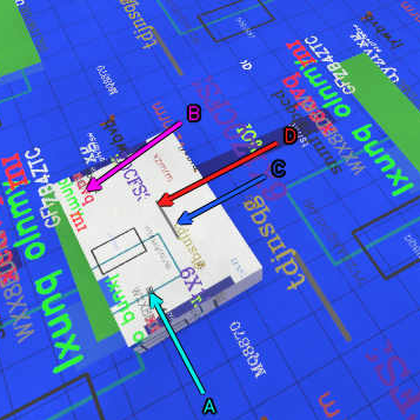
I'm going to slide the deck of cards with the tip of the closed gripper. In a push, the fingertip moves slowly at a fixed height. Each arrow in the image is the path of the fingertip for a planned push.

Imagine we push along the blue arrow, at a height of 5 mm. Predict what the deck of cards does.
It slides along with almost no turn.
